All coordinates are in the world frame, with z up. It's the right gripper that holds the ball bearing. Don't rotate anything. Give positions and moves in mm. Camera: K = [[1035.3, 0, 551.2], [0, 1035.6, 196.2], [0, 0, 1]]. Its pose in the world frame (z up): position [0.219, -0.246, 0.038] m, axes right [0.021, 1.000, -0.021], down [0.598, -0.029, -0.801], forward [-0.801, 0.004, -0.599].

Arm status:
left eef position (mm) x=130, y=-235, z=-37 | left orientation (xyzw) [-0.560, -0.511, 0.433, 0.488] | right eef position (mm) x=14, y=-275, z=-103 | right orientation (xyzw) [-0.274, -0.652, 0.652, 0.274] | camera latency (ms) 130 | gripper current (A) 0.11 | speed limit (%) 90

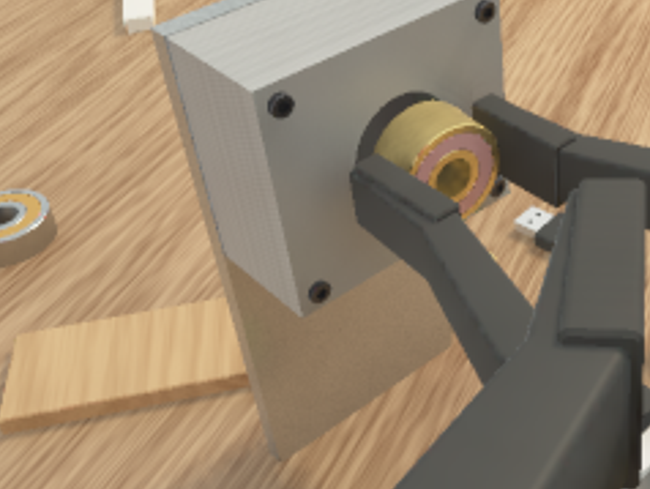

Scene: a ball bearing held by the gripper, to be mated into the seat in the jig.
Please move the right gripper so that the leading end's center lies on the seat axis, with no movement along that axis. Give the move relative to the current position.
x=2, y=-2, z=1

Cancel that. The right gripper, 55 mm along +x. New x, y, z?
x=69, y=-275, z=-103
